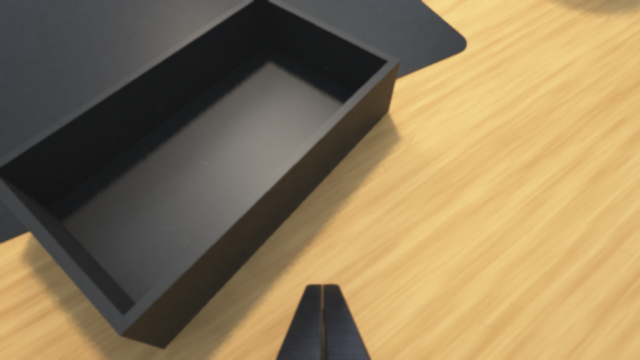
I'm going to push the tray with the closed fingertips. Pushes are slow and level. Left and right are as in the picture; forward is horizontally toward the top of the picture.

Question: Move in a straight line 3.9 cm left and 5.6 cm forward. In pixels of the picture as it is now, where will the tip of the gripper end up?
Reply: [240, 169]

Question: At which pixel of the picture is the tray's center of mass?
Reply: [223, 143]

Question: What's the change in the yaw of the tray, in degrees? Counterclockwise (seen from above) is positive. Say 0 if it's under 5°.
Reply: 0
